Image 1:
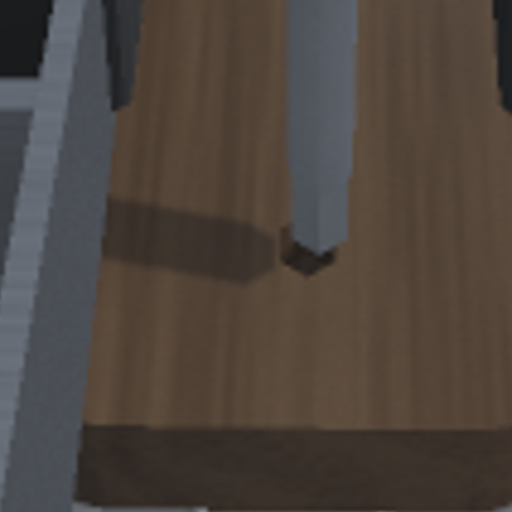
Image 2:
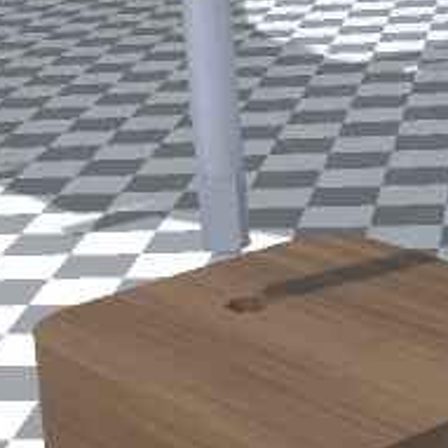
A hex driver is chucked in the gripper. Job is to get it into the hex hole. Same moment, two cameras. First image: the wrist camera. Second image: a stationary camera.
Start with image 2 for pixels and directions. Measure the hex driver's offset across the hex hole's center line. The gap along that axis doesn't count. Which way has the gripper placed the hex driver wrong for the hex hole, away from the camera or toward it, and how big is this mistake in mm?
Away from the camera, 1.1 mm.
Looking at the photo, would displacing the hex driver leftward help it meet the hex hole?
No
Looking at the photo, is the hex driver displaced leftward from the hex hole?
Yes
